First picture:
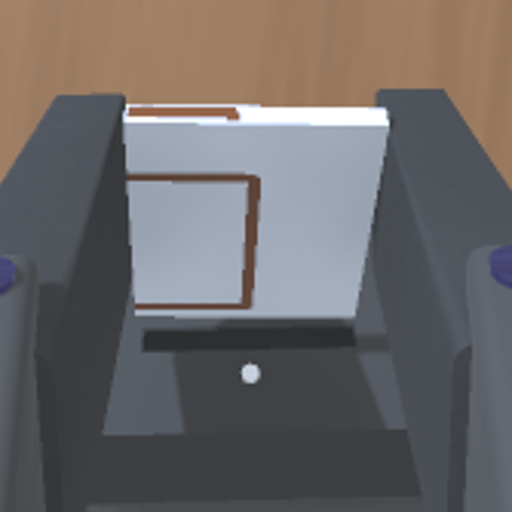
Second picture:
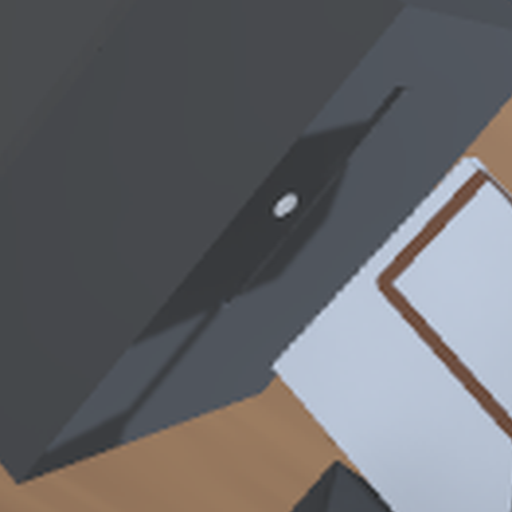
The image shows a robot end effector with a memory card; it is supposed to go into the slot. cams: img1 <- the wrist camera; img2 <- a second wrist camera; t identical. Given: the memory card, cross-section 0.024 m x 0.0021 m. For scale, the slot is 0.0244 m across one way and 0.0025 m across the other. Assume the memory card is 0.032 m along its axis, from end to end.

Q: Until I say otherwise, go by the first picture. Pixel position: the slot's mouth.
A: (249, 337)

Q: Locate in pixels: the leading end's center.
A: (245, 309)

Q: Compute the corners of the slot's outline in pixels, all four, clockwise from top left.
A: (145, 329), (354, 324), (356, 345), (143, 350)

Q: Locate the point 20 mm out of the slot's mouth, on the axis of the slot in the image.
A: (248, 237)

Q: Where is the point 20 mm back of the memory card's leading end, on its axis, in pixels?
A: (252, 196)

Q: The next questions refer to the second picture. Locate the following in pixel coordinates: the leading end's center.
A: (370, 261)

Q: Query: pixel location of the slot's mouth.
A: (311, 200)

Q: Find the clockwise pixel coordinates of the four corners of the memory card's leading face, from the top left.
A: (464, 156), (473, 155), (283, 360), (270, 365)

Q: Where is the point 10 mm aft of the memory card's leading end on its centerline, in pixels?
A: (453, 354)

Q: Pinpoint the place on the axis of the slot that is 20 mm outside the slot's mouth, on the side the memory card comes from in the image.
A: (477, 375)

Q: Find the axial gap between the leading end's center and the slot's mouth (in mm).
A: 7.5

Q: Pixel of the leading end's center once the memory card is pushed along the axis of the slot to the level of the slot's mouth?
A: (309, 197)

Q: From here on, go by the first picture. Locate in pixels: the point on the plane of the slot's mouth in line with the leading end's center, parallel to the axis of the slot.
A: (246, 343)

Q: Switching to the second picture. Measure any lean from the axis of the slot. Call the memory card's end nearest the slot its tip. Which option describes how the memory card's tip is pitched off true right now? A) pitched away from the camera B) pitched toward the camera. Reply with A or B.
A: B

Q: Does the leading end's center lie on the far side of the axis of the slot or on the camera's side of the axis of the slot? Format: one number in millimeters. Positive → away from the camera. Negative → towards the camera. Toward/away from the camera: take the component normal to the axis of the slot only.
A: -0.9

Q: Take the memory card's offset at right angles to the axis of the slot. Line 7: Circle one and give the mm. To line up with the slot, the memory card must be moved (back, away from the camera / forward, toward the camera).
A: Back, away from the camera, 0.9 mm

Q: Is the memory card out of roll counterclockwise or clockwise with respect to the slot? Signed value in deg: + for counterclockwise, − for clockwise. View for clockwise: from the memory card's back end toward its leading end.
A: 0

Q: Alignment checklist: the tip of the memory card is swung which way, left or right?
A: right

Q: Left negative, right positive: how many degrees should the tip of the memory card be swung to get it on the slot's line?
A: -2°

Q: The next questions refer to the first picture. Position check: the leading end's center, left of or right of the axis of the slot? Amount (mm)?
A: 0.4 mm left

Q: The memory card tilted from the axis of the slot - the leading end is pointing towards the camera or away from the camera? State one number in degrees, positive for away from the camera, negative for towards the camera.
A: -1

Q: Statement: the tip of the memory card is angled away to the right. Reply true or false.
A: false

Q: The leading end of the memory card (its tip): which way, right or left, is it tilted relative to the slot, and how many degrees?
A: Left, 3°
